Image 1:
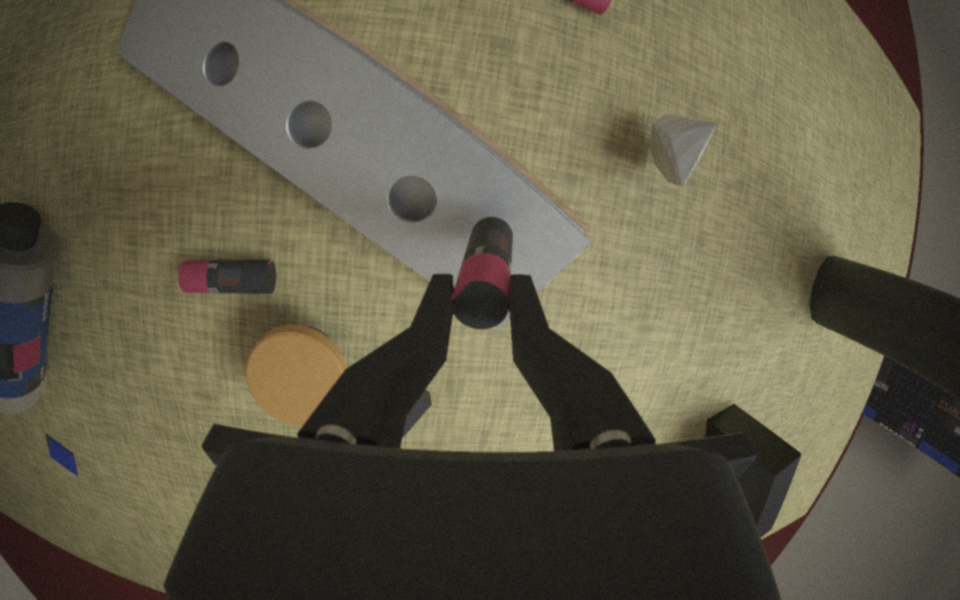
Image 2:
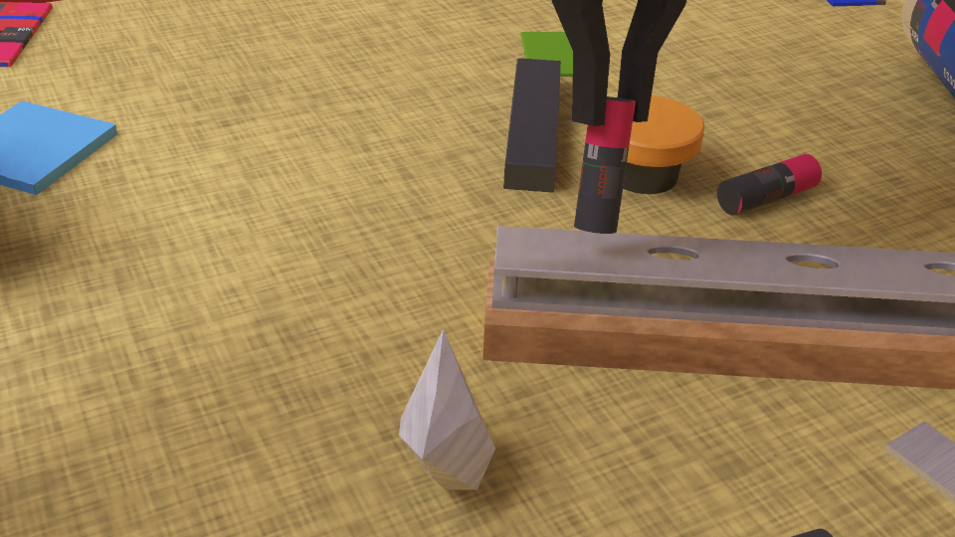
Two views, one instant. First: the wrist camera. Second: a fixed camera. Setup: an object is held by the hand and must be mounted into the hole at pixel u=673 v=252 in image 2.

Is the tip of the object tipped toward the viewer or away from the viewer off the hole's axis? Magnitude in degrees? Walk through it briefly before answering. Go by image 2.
If it were straight, the object would be seen about 76° from end-on
It's seen about 79° from end-on
Its rear end leans 79 - 76 = 3° away from the viewer, so its tip points toward the viewer
So: toward, 3 deg
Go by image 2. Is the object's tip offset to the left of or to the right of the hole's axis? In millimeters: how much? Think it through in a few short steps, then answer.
Tip at (595, 228), hole at (673, 252)
Gap along the axis ≈ 9.8 mm
Pushed straight in, it lands at (592, 256)
Its miss has a component of 79.9 px to the left
Scale that way ≈ 2.93 px/mm
Offset = 79.9 / 2.93 = 27.3 mm
So: left, 27.3 mm
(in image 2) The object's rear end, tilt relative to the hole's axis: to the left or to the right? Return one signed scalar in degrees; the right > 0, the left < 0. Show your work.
Tip at (595, 228)
30 mm back along its center line: (607, 140)
If it were straight, that would be at (602, 140)
The difference has a component of 4.5 px to the right
At about 3.04 px/mm, that's 4.5 / 3.04 = 1.5 mm
Its rear end leans asin(1.5 / 30) = 3° that way, so its tip points to the left
So: 3
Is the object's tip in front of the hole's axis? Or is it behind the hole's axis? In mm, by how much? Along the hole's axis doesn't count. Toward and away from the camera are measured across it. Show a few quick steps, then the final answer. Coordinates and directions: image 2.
Image 2: tip at (595, 228), hole at (673, 252)
Image 1: tip at (492, 236), hole at (411, 200)
Let g be the gap along the axis, d the offset away from image 2's camera, and s the offset to the right in image 2
s ≈ -27.3 mm
In image 2 it looks 5.4 mm out along the axis: 0.97 g + 0.26 d + 0.01 s = 5.4
In image 1 it looks -3.9 mm out along the axis: 0.35 g + 0.91 d - 0.22 s = -3.9
Solving: g = 9.8 mm, d = -14.6 mm
So: in front, 14.6 mm
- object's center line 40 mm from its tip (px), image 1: (481, 297)
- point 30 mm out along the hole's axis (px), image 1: (392, 231)
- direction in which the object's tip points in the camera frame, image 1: [0.10, -0.54, 0.84]
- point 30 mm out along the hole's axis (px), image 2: (682, 168)
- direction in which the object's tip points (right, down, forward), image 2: [-0.11, 0.96, 0.24]
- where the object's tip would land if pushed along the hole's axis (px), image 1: (491, 226)
